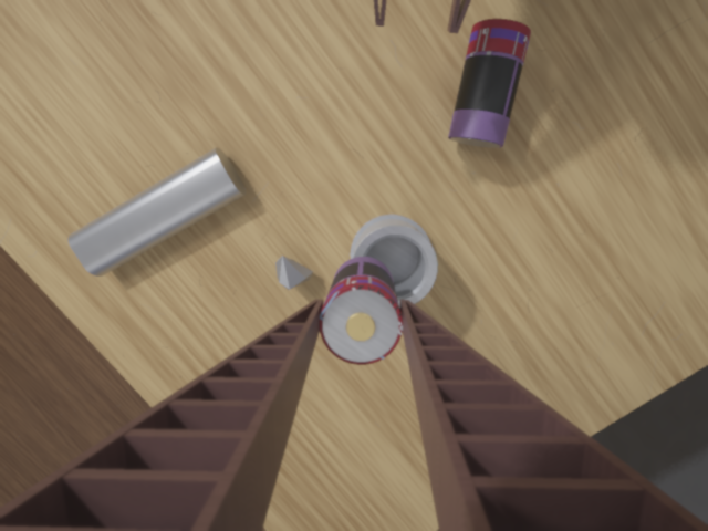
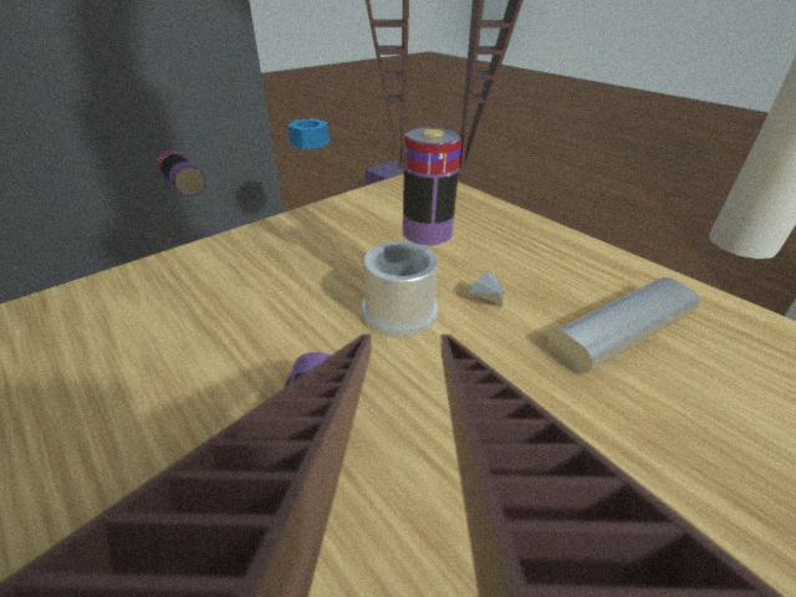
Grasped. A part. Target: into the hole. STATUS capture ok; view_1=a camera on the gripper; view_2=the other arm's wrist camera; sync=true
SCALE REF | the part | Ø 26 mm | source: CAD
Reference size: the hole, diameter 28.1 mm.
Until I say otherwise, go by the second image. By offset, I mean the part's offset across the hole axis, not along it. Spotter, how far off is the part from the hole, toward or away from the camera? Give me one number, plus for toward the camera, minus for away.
-7 mm
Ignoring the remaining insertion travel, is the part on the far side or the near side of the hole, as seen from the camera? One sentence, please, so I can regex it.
It is on the far side.
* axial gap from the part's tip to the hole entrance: 12 mm
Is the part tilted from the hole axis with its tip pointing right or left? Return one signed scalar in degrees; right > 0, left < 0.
0
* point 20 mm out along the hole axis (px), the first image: [397, 278]
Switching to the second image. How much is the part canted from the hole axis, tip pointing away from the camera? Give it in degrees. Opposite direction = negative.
0
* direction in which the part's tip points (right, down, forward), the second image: [-0.01, 0.79, 0.61]
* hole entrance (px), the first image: [394, 268]
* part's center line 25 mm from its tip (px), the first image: [362, 303]
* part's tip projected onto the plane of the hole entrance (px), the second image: [426, 253]
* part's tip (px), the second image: [427, 233]
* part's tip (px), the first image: [363, 286]
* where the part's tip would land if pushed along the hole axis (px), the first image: [363, 279]
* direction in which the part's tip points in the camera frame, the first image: [0.04, -0.20, 0.98]
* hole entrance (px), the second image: [400, 259]
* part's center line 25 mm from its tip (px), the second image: [430, 187]
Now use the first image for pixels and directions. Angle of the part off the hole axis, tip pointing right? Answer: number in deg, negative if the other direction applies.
0
